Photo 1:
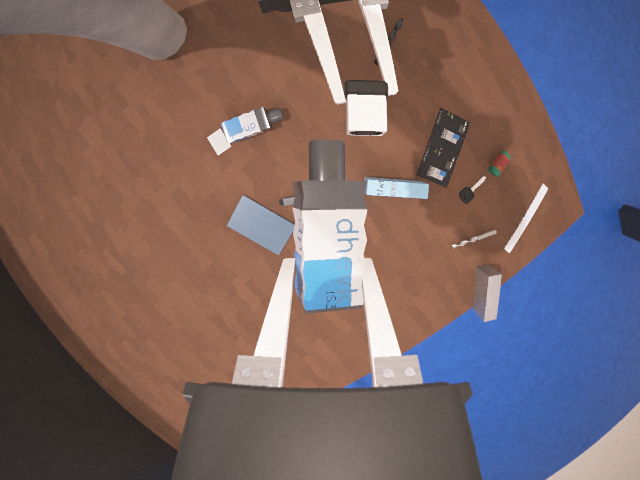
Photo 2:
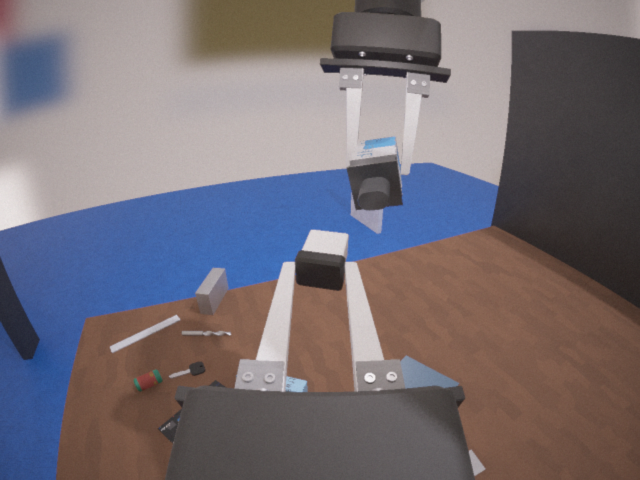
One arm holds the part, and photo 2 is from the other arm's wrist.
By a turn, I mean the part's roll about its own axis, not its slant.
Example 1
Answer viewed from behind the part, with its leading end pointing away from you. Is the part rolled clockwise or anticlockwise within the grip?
clockwise

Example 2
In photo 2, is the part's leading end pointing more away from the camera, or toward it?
toward
